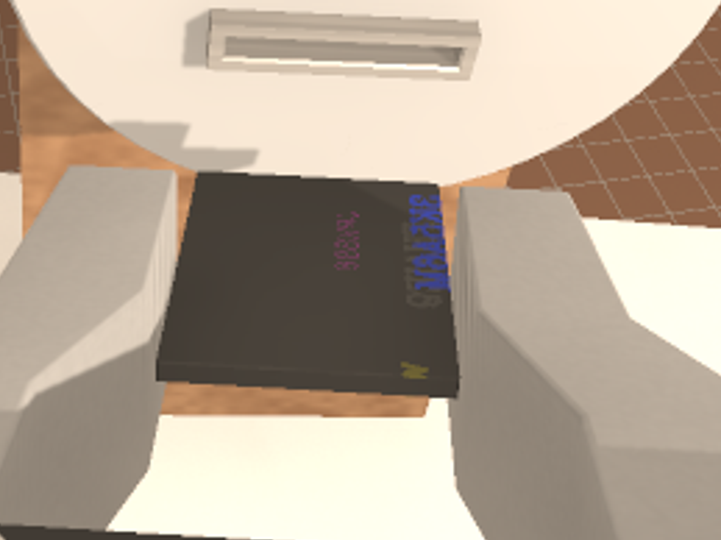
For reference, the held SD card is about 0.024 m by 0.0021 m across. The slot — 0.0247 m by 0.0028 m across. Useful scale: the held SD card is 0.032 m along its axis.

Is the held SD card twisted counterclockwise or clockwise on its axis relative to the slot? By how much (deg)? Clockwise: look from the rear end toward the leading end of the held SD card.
counterclockwise, 5°
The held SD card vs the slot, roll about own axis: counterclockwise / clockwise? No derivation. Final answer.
counterclockwise
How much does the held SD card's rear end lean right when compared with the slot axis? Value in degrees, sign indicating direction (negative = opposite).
-4
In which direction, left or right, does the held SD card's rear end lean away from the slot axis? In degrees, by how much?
left, 4°
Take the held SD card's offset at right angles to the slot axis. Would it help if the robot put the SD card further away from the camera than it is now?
No
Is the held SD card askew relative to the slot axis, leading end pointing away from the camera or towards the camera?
away
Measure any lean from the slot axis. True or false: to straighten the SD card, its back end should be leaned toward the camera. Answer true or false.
false
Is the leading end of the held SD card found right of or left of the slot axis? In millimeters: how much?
left, 4.4 mm
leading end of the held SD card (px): x=317, y=185
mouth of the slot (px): x=344, y=54
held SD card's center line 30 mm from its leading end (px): x=307, y=365
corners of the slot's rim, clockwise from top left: x=226, y=38, x=462, y=49, x=457, y=68, x=224, y=58
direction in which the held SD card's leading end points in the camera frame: [0.05, -0.45, 0.89]
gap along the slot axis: 12.9 mm
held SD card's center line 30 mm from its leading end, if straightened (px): x=346, y=448
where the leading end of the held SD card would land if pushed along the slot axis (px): x=307, y=95
